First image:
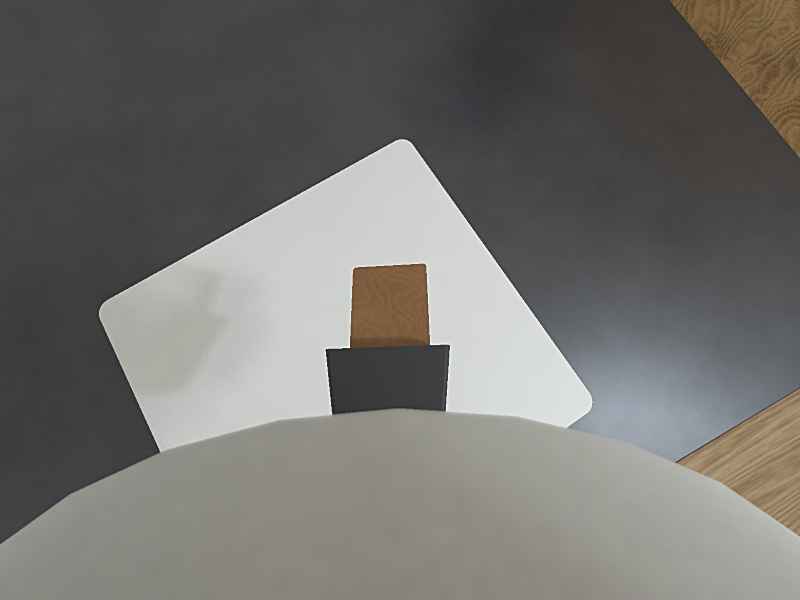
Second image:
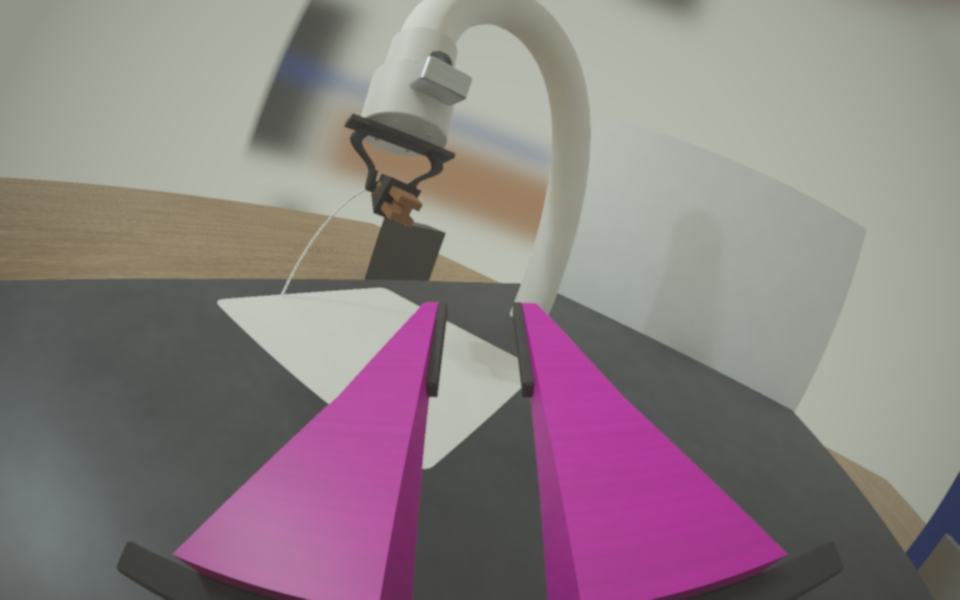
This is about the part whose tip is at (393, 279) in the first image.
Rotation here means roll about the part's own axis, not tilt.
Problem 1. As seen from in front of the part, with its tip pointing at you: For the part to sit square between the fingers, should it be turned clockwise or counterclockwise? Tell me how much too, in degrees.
counterclockwise, 5.8 degrees
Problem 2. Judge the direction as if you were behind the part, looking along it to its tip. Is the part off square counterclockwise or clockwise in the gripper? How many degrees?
counterclockwise, 5.8 degrees
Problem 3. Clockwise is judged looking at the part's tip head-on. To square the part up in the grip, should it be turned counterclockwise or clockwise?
counterclockwise
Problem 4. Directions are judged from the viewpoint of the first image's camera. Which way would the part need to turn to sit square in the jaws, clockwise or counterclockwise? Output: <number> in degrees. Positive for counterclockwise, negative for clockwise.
-5.8
